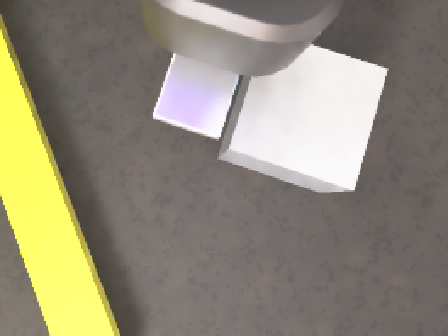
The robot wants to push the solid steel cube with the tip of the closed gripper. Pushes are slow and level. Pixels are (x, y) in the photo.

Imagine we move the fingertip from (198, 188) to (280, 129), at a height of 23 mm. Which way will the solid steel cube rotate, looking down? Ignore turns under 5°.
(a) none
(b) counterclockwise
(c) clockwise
c
